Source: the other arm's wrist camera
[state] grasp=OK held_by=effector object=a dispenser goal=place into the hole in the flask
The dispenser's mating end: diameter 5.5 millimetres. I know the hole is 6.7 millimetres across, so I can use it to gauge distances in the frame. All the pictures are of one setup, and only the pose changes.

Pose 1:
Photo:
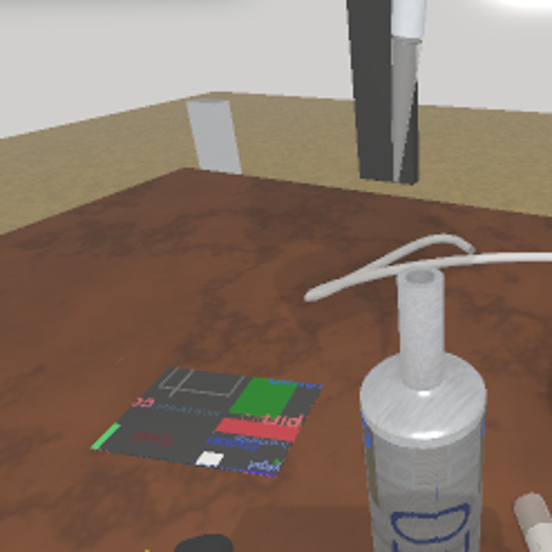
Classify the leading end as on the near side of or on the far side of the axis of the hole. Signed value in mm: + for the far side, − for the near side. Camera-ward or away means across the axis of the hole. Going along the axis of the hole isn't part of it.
-0.5

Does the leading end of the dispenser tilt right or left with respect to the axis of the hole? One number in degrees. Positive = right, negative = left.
-6

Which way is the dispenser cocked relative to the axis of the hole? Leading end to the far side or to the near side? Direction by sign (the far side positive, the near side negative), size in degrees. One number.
8

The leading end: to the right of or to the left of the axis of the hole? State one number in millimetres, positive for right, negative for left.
-4.6

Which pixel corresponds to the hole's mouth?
(420, 276)

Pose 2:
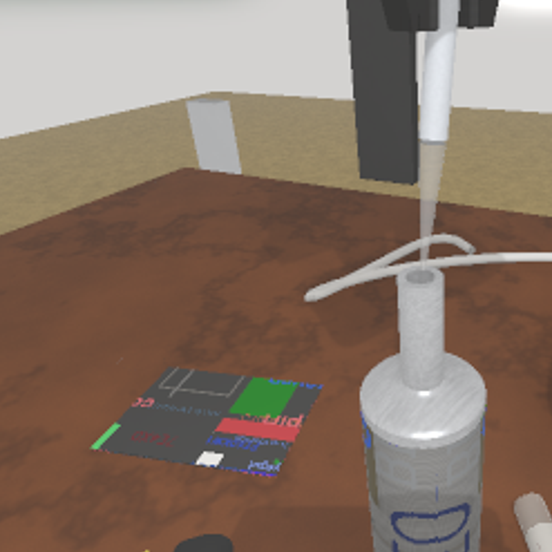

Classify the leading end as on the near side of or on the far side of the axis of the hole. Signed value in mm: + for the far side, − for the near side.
-2.3

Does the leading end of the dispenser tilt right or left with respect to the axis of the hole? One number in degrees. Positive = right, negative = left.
-5

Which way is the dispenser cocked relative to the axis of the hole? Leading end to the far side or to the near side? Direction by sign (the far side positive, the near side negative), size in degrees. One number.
-5

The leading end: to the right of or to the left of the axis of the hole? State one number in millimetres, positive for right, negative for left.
0.6

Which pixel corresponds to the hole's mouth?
(420, 276)

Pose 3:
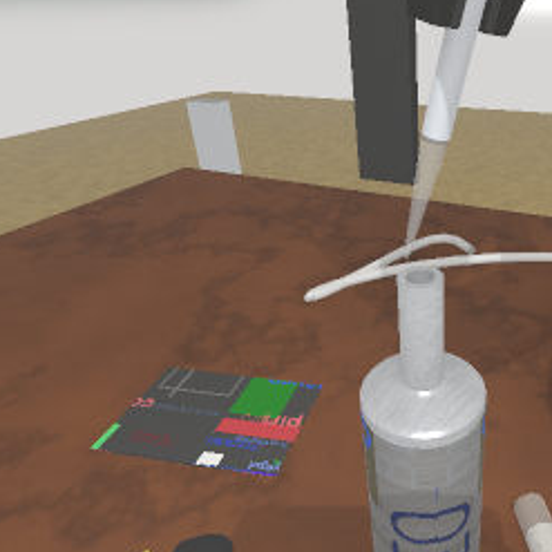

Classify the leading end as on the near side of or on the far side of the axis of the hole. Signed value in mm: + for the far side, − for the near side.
1.2

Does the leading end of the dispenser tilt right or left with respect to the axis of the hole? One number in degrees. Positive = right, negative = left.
-14

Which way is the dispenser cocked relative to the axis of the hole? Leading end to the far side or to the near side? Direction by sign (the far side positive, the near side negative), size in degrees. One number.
4

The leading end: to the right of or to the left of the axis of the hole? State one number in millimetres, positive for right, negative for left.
-3.1

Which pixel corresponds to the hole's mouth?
(420, 276)

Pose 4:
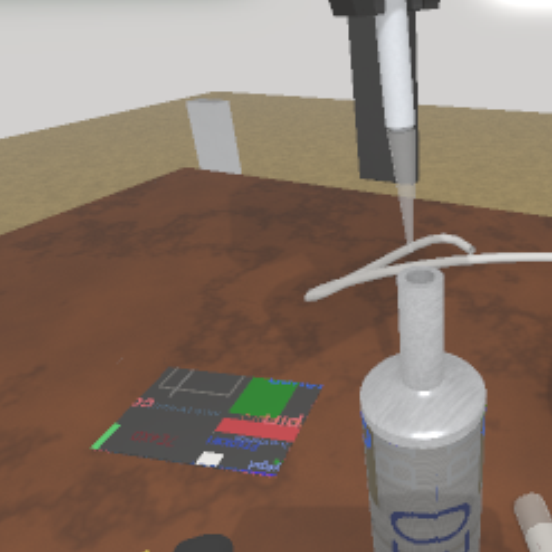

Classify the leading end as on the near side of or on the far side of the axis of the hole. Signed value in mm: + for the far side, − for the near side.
1.3

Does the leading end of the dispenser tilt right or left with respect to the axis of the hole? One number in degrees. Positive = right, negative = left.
3

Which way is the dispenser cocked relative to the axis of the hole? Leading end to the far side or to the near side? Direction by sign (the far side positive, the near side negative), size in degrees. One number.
1

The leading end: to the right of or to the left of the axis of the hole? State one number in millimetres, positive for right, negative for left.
-1.9

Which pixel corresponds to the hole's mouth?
(420, 276)

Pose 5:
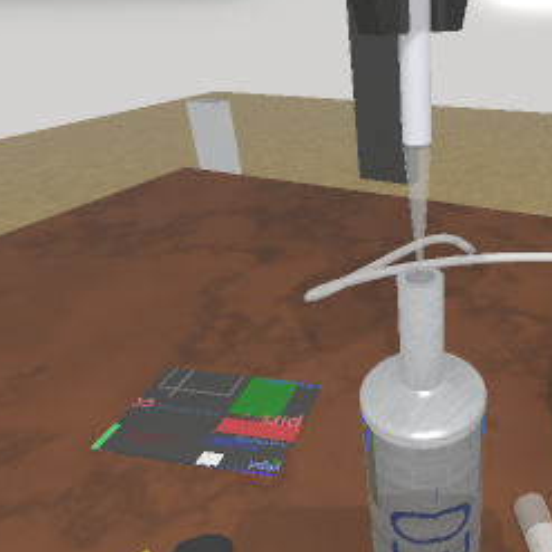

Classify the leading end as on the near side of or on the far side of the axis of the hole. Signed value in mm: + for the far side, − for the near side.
0.0

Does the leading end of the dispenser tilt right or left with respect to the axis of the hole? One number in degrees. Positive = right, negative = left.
0

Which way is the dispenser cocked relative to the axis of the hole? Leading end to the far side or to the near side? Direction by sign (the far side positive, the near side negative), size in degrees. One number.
0

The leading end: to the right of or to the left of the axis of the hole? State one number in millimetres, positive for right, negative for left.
0.0

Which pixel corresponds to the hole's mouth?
(420, 276)

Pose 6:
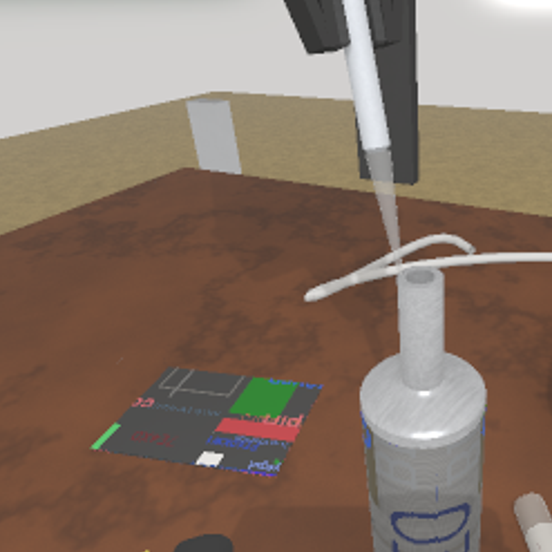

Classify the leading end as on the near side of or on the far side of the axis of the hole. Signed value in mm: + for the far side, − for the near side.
0.6

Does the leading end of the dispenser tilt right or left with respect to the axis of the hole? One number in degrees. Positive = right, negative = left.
8

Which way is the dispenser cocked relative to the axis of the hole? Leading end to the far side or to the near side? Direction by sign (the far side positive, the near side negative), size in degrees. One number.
-11

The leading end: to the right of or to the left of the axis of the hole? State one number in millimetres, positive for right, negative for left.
-4.4

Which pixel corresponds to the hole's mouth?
(420, 276)

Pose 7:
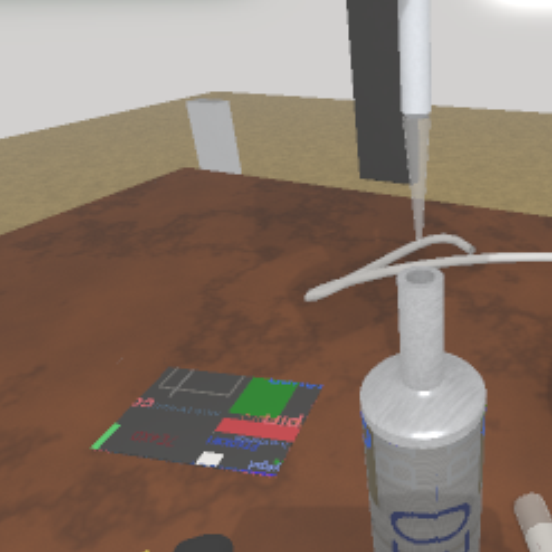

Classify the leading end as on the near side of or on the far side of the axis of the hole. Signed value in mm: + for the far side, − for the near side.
0.1

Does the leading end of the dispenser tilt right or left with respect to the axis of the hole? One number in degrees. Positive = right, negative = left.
0

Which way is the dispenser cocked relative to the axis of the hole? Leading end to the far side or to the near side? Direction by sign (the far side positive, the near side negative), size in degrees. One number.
0

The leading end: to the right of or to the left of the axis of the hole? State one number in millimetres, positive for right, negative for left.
-0.1

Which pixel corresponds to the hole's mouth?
(420, 276)

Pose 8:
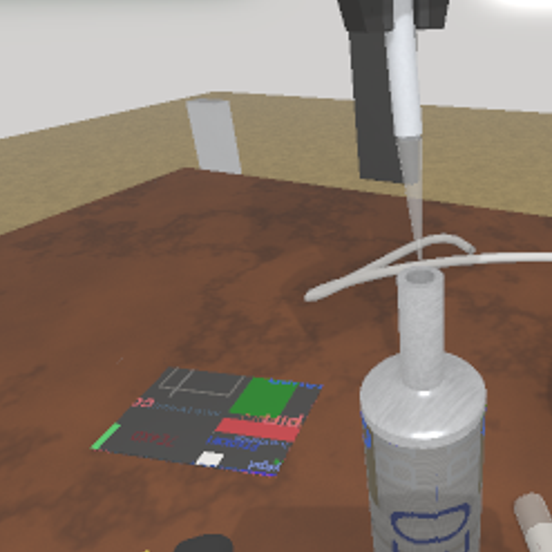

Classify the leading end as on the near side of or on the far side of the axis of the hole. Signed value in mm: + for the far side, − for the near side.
3.8

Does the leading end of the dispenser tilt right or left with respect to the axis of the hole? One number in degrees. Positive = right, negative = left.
3

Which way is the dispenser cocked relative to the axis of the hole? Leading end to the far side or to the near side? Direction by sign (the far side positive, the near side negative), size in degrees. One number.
-3

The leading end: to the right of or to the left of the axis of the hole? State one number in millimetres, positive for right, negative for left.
0.1

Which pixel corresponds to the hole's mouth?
(420, 276)
